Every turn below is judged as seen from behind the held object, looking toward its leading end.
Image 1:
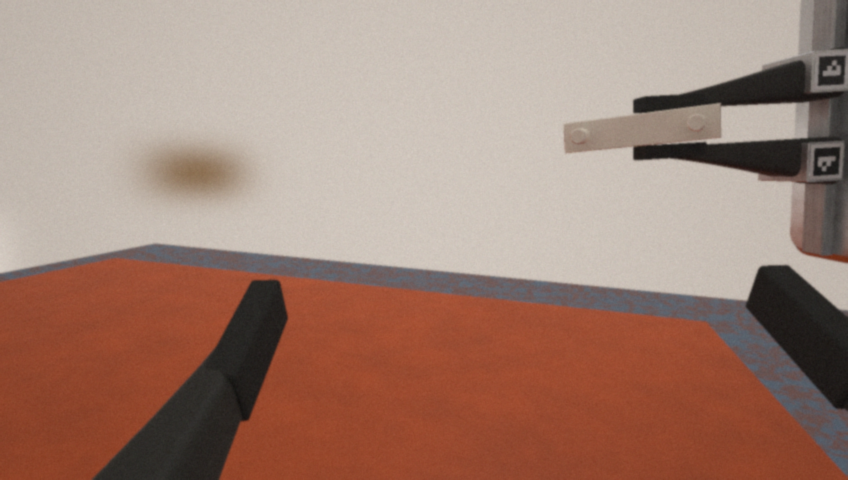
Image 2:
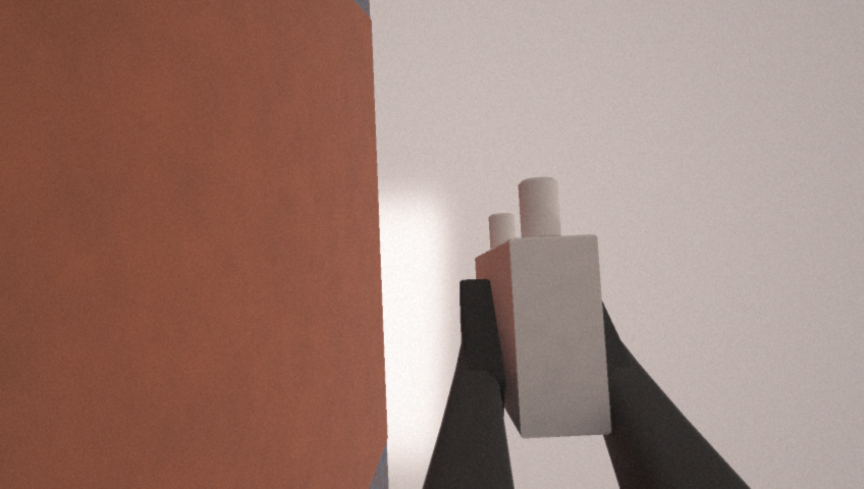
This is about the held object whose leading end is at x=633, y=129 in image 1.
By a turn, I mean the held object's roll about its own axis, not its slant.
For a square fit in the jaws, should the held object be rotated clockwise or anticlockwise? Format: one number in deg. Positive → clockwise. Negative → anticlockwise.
-2

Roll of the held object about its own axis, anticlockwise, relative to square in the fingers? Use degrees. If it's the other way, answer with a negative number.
-2

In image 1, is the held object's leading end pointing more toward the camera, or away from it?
Toward
